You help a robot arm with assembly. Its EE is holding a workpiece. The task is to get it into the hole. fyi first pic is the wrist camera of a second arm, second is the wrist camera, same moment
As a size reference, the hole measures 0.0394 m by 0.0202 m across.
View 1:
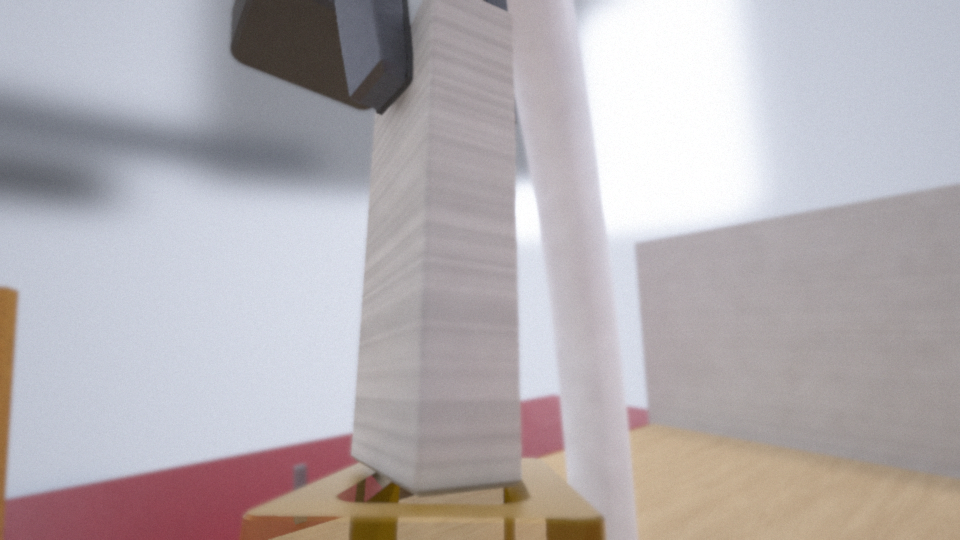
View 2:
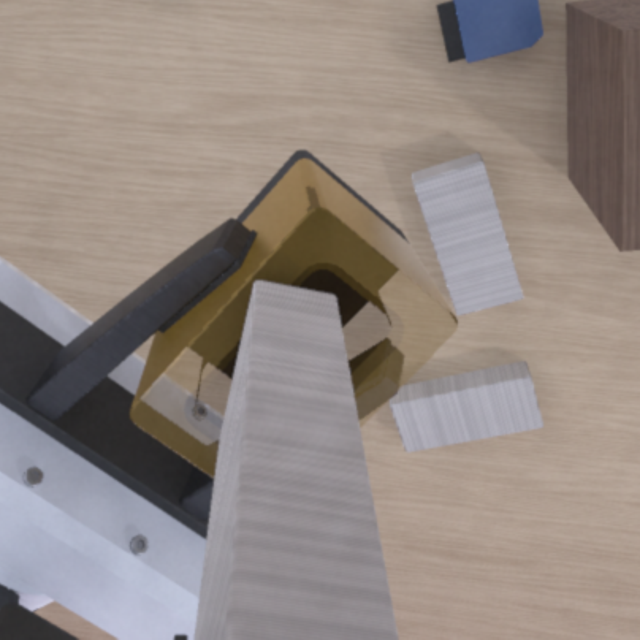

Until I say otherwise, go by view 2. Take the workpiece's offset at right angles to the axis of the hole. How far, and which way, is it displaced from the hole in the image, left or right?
3.2 mm left
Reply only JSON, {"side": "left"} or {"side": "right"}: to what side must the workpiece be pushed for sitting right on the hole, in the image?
{"side": "right"}
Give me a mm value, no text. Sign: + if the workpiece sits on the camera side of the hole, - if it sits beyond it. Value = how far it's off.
1.6
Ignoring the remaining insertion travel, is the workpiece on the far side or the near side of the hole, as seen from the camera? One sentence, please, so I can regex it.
It is on the near side.
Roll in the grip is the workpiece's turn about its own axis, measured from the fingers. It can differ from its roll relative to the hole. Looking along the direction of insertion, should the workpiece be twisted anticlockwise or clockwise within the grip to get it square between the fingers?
anticlockwise
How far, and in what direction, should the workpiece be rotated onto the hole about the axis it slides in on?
29 degrees clockwise
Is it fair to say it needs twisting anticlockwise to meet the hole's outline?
No
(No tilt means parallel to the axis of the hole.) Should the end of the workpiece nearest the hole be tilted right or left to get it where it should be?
left
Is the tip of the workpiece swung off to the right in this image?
Yes.
